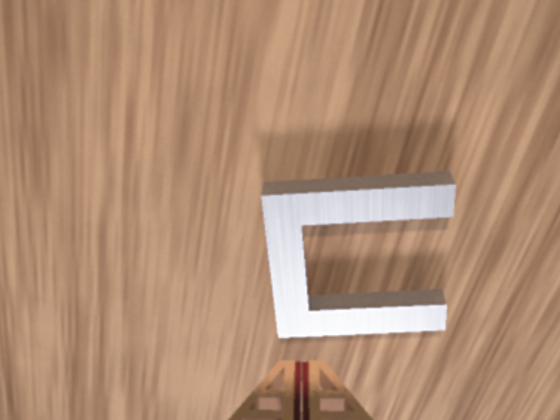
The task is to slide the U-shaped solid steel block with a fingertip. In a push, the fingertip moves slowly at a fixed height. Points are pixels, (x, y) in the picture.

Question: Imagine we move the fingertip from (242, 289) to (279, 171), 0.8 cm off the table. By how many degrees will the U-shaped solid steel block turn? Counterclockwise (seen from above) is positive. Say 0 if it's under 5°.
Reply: -11
